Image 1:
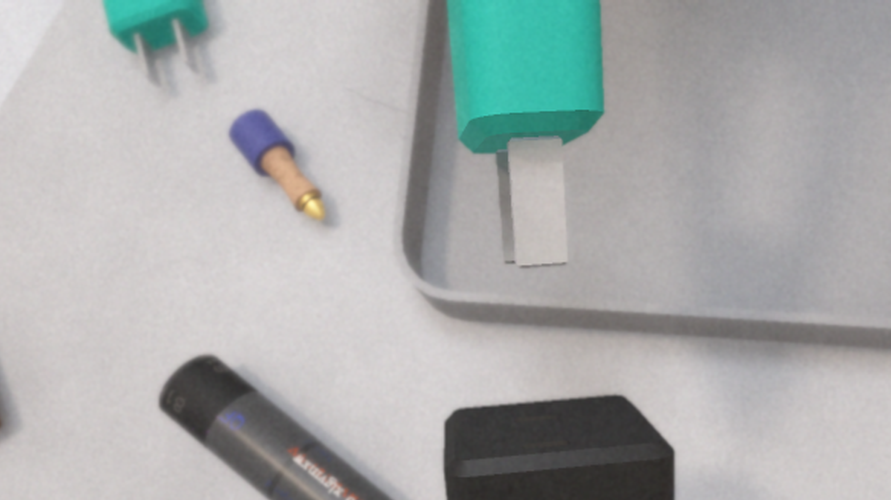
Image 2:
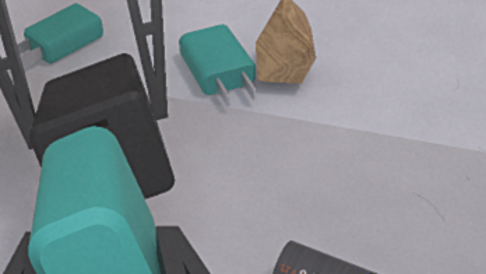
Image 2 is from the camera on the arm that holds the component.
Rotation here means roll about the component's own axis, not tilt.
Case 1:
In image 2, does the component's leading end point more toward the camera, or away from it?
Away
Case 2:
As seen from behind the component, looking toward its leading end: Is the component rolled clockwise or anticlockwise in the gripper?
Anticlockwise
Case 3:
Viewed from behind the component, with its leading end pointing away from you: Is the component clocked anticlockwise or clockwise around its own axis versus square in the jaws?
Anticlockwise
